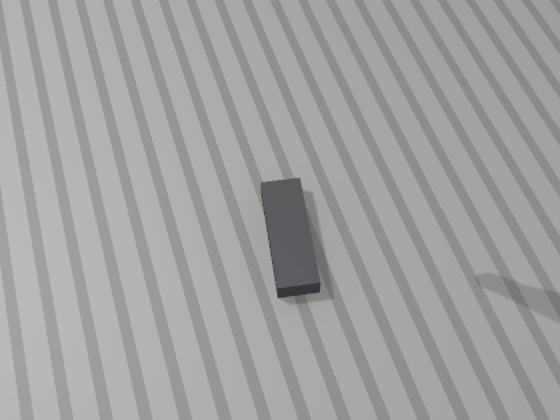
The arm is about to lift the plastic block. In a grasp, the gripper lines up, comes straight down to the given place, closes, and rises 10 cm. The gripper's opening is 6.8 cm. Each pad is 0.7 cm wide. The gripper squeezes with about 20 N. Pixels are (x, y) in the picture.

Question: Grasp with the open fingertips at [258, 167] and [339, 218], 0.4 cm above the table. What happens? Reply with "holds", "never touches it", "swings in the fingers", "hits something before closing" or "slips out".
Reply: slips out
